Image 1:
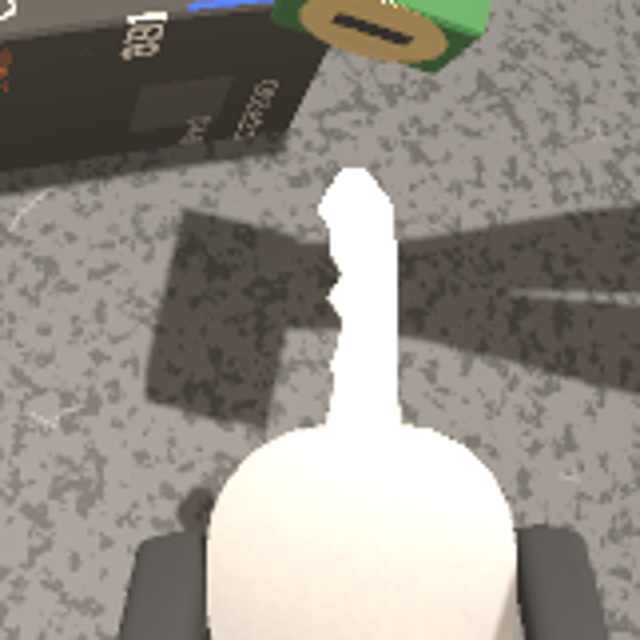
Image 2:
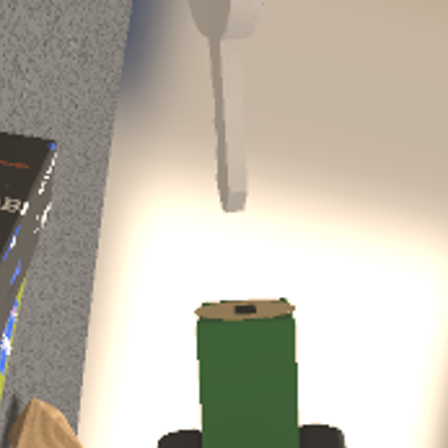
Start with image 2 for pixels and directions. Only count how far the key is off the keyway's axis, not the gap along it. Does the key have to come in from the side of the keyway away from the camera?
No
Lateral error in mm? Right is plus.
-0.9 mm
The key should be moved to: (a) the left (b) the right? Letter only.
b
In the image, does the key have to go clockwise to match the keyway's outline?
Yes.
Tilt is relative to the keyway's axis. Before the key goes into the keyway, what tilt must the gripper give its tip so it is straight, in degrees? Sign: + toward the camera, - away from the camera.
+15°
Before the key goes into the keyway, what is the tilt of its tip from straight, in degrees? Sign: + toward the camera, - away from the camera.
-15°
